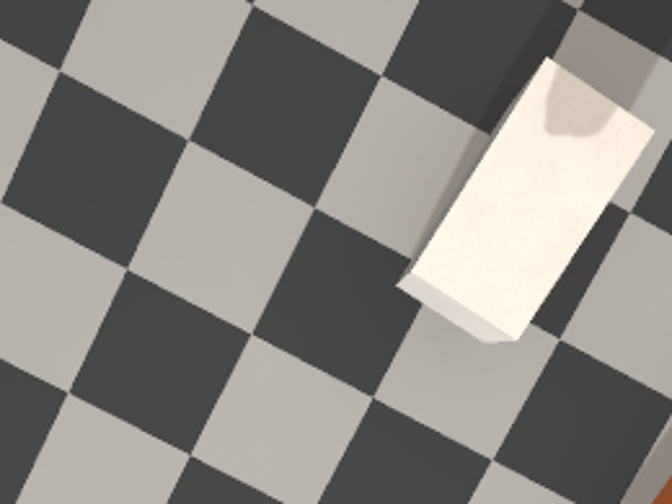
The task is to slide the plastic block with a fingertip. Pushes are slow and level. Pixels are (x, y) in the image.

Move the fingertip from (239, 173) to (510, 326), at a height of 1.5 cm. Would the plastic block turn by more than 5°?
Yes
